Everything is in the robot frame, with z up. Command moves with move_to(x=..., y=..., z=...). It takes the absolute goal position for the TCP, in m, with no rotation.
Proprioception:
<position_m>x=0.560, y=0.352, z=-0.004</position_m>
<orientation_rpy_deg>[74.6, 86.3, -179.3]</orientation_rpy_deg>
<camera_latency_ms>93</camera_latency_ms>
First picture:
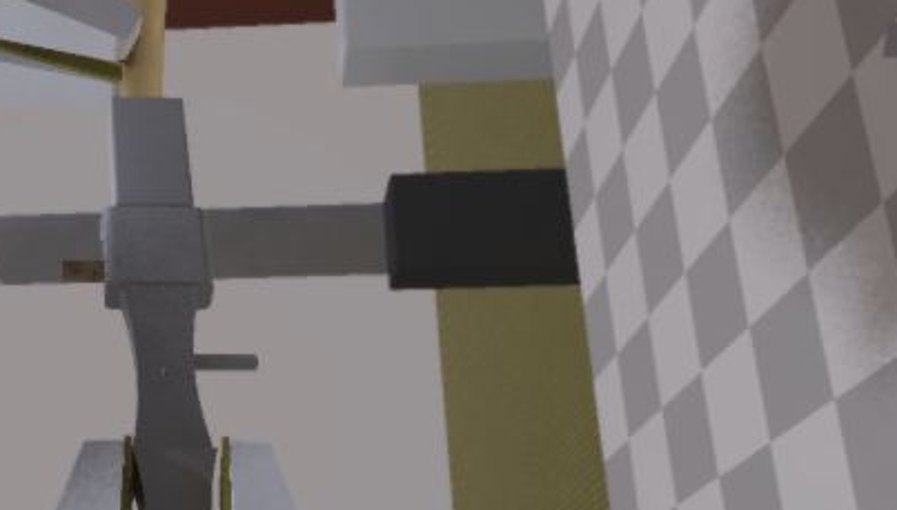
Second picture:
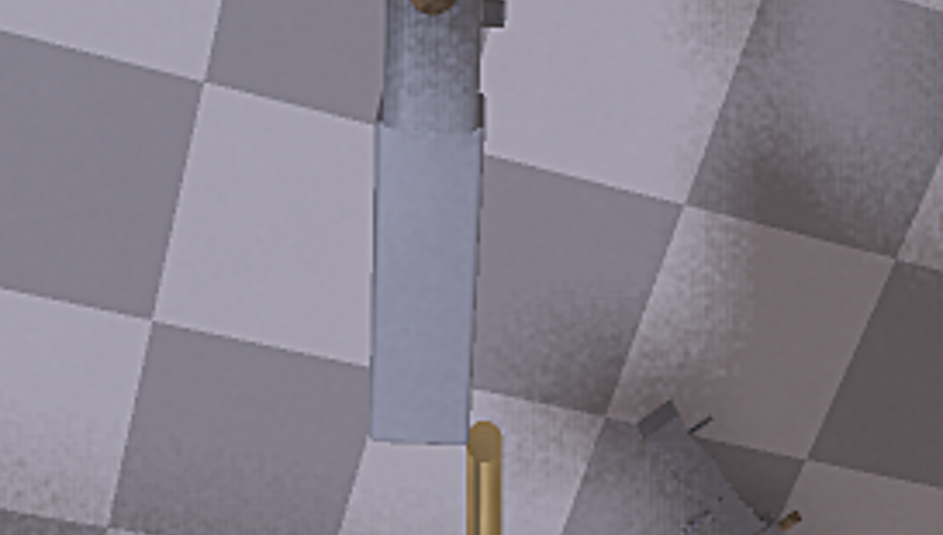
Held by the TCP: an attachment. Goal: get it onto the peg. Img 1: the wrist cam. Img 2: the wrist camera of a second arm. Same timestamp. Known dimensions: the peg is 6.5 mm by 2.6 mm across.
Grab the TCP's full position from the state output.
x=0.560, y=0.352, z=-0.004
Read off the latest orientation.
[74.6, 86.3, -179.3]
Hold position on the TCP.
move_to(x=0.560, y=0.352, z=-0.004)
